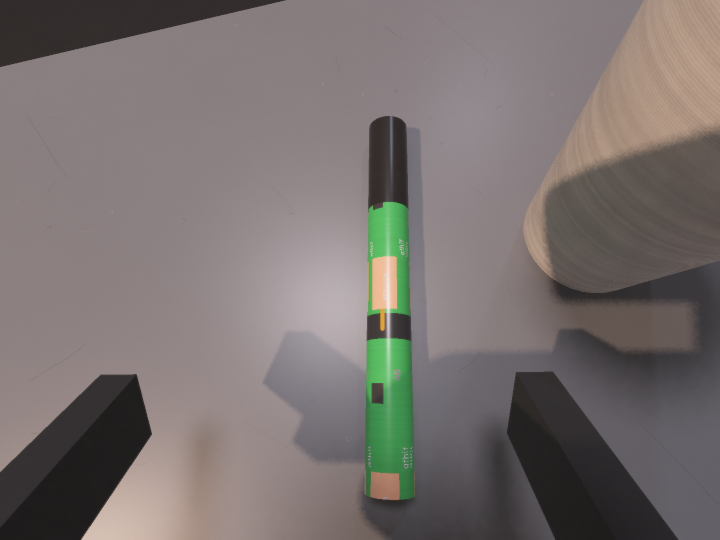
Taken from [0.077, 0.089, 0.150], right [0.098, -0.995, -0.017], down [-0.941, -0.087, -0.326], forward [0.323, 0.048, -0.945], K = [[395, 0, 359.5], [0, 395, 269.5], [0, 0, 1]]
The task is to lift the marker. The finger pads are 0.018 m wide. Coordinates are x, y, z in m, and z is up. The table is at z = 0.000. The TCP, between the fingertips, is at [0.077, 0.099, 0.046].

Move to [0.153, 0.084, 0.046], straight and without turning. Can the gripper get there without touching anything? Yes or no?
No

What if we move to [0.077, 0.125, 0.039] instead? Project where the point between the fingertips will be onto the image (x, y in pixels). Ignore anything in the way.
[232, 391]
